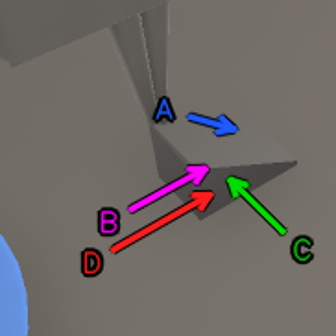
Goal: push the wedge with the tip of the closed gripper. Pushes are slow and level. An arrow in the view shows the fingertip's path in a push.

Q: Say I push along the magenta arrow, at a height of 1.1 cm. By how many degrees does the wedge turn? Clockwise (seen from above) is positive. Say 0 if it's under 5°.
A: 0
